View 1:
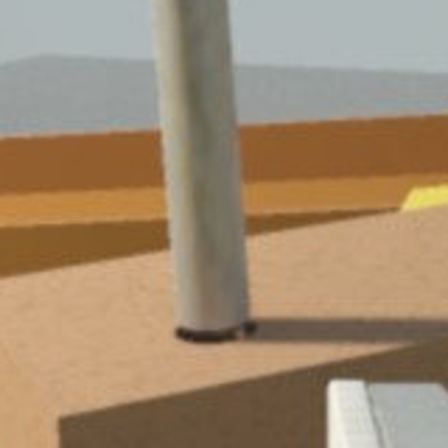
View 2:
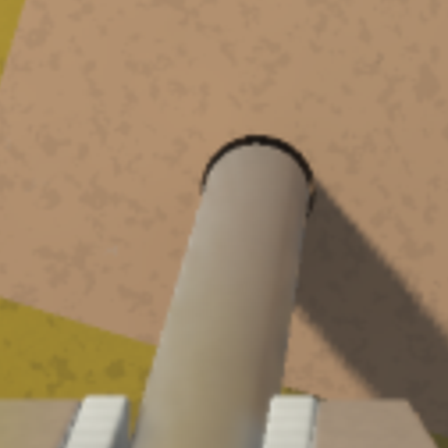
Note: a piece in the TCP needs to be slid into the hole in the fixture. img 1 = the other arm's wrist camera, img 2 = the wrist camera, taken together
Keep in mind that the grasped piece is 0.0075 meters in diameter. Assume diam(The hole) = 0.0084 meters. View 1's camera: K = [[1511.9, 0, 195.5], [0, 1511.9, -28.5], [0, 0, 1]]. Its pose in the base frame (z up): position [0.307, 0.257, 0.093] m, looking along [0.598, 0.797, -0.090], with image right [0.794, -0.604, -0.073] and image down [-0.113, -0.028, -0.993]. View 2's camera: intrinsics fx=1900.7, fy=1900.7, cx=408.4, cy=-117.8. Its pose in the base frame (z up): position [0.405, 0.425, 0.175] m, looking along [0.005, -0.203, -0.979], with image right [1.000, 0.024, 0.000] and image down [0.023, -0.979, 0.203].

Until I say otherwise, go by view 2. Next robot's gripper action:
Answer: It's lined up and straight, so slide it straight in.
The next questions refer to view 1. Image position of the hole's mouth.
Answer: (215, 330)
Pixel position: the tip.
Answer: (214, 327)
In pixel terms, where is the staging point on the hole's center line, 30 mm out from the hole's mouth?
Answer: (193, 33)
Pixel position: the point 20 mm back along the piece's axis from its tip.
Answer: (200, 130)
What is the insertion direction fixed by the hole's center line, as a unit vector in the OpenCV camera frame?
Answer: [0.07, 0.99, 0.09]
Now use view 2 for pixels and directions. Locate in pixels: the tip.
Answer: (258, 189)
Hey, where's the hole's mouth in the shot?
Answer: (258, 189)
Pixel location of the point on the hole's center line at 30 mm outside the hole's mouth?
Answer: (218, 378)
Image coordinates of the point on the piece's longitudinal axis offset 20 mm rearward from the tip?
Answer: (232, 305)
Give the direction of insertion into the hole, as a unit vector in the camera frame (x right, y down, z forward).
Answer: [0.00, -0.20, 0.98]
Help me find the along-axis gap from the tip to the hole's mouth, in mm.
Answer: 0
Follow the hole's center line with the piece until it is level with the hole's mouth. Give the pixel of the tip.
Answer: (258, 187)
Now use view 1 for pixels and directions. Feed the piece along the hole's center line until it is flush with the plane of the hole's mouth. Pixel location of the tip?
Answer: (214, 329)
